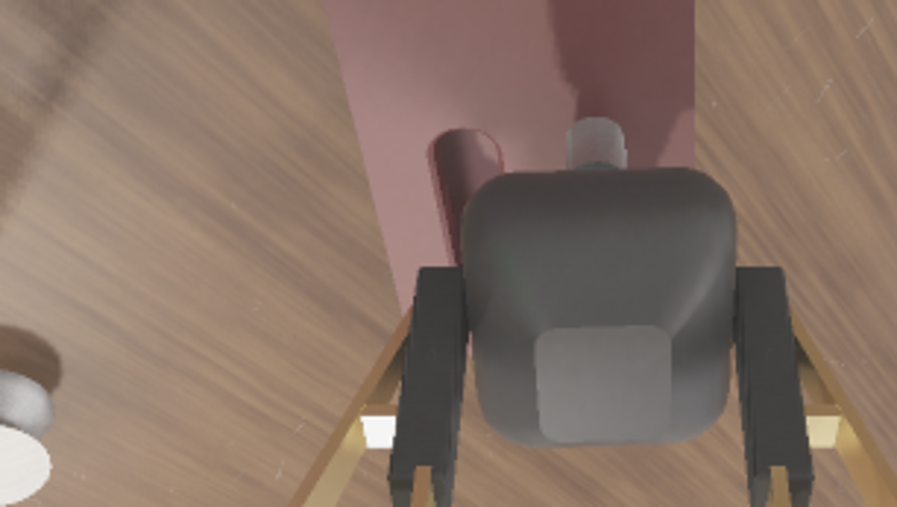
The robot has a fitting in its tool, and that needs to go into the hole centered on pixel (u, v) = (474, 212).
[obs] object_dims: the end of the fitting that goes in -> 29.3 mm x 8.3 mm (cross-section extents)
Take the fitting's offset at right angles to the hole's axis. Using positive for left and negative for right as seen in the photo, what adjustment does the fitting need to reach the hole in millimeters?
+18.3 mm
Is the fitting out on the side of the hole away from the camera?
No
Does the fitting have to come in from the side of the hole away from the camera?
No
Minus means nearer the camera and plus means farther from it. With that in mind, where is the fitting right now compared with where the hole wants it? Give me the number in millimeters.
-8.0 mm
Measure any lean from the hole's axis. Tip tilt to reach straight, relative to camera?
10.5° toward the camera.
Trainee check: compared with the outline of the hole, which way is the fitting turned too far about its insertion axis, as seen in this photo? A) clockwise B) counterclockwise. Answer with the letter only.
A
